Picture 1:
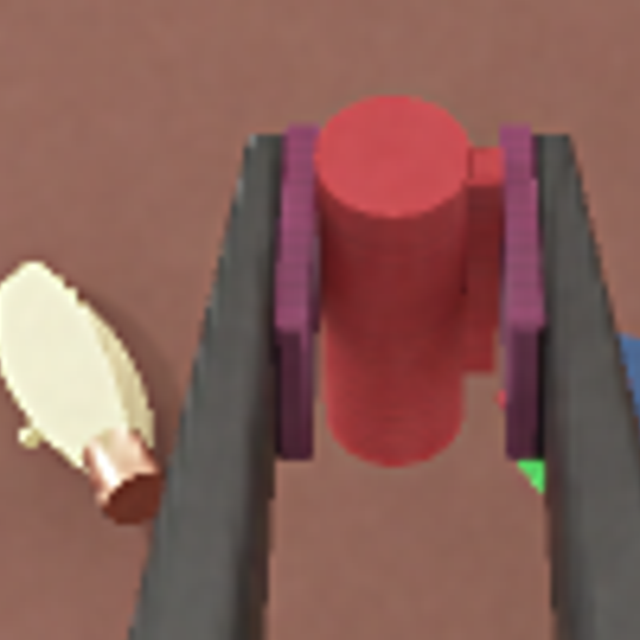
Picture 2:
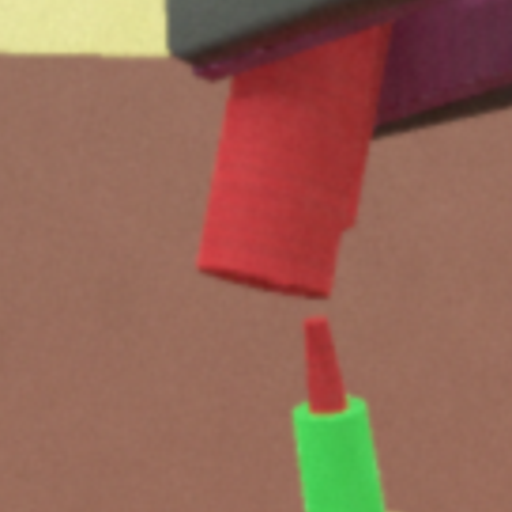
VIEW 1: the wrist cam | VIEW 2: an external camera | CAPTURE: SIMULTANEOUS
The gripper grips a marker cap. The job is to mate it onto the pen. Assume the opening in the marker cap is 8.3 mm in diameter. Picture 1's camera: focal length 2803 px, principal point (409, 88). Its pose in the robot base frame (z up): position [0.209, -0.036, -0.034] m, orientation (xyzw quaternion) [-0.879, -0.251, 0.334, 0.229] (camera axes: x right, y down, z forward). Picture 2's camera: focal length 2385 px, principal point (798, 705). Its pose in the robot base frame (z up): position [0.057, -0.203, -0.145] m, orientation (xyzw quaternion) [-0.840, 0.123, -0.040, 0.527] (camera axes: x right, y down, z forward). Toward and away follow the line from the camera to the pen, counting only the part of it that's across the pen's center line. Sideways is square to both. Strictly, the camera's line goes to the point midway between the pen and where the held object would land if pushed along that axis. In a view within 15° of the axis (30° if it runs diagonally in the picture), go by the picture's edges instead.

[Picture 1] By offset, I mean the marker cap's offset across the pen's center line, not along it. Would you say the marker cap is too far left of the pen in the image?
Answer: Yes
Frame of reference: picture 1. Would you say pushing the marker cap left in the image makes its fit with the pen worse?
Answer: Yes
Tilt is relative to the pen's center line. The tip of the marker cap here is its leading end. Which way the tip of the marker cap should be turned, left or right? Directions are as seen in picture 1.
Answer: It should be turned to the right.
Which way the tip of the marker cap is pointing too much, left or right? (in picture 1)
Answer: It points too much to the left.
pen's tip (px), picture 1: (507, 395)
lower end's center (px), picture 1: (394, 409)
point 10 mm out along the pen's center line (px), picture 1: (450, 332)
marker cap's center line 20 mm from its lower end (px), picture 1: (393, 256)
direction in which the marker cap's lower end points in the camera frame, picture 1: [0.00, 0.66, 0.76]
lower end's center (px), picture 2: (263, 285)
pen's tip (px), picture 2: (315, 320)
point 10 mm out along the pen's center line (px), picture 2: (297, 205)
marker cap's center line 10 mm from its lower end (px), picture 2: (285, 165)
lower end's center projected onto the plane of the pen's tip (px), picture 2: (273, 348)
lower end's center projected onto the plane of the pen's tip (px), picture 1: (426, 442)
